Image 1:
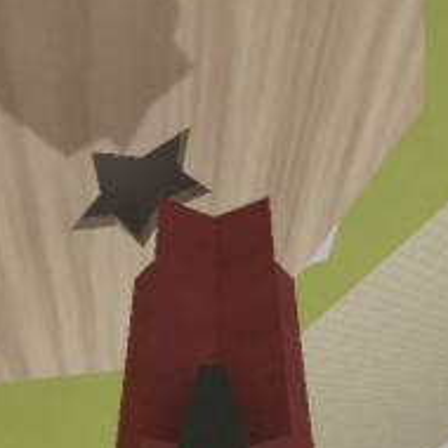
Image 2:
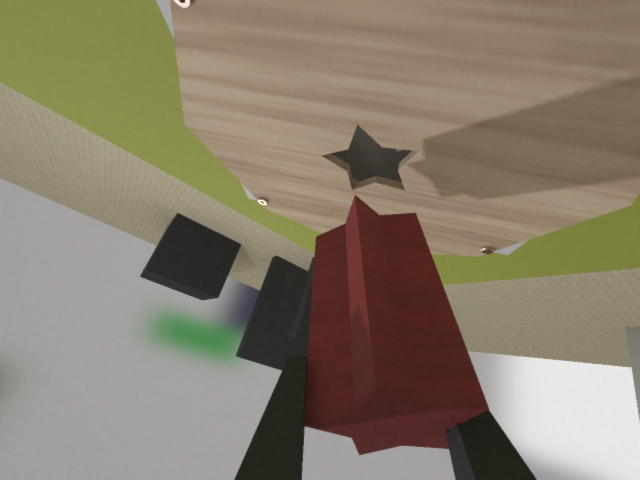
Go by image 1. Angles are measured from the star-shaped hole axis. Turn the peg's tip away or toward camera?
toward
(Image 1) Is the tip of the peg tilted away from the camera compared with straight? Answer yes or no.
yes
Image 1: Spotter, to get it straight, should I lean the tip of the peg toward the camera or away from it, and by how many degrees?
Toward the camera, 23°
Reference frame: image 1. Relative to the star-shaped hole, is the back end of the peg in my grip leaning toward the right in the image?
No
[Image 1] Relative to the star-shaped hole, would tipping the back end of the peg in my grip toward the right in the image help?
Yes
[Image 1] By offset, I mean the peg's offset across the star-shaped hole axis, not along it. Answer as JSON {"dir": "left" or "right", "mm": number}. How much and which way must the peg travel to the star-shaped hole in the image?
{"dir": "left", "mm": 8.2}
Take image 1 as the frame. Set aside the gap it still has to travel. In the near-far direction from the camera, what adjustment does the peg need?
Move it farther from the camera.
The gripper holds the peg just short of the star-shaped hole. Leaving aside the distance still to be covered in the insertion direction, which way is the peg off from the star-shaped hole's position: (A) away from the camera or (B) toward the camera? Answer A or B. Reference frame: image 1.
B
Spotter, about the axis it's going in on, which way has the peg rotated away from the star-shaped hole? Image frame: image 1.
Counterclockwise
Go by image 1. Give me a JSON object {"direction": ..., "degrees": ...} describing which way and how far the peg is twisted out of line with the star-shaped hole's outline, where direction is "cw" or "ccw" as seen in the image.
{"direction": "ccw", "degrees": 2}
